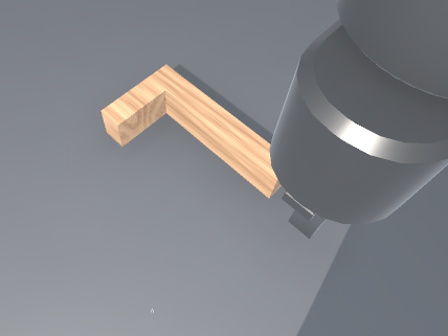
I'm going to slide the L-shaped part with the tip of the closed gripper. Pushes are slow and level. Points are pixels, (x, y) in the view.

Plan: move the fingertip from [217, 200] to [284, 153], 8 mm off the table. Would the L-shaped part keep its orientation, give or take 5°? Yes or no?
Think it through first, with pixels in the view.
In the view, it goes mostly right.
The center of mass is at [193, 123].
The push's line passes below the center of mass.
Pushing right, below the center of mass, turns it counterclockwise.
Answer: No
